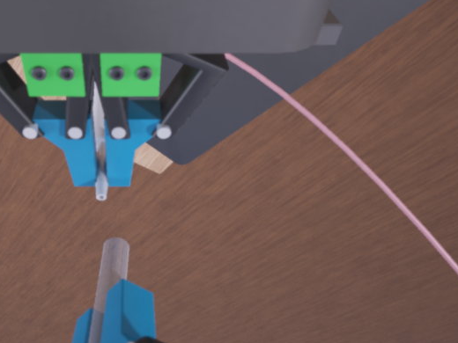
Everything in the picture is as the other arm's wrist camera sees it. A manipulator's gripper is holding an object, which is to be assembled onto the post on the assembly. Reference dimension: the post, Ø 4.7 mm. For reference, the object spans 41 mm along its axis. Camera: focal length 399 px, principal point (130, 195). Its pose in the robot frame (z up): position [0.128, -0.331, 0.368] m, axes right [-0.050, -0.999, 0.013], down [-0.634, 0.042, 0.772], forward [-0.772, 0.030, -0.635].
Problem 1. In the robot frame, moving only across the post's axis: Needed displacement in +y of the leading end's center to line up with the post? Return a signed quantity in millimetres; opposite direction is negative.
5.5
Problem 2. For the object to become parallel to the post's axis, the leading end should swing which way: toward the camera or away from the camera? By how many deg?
toward, 15°
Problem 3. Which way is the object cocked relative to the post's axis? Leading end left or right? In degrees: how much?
right, 5°
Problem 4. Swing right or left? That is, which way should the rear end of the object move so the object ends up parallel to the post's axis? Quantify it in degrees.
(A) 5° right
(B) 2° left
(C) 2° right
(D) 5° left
A
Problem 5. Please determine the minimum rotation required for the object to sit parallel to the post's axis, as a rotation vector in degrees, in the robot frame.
[3, -16, 0]
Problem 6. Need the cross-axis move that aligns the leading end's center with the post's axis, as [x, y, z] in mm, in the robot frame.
[4.7, 5.5, 0.2]
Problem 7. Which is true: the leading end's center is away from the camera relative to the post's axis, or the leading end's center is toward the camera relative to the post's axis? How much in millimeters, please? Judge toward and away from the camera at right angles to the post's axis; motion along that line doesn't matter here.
away, 4.1 mm
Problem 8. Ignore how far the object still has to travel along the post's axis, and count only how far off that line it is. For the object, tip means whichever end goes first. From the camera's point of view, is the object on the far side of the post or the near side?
The far side
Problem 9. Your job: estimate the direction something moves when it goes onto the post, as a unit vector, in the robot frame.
[0.05, 0.00, -1.00]
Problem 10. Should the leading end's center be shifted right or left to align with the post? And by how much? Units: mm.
left, 5.9 mm
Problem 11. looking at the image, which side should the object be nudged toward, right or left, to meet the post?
left
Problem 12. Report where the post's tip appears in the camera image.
(101, 197)
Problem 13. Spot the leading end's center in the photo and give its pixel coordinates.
(116, 245)
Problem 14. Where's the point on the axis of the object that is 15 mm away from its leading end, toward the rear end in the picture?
(112, 278)
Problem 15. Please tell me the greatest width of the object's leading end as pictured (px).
25 px
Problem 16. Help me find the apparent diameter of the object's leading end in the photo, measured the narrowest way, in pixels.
18 px
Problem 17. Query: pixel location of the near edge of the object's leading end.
(117, 236)
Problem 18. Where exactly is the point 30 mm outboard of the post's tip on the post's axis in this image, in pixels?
(98, 270)
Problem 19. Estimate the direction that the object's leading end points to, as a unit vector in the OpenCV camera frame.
[0.06, -0.62, 0.78]
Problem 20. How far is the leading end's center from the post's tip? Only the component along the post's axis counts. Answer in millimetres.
18.3 mm
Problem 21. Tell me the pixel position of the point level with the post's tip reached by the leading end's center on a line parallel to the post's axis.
(116, 204)
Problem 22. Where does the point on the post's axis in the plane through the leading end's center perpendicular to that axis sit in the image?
(99, 239)
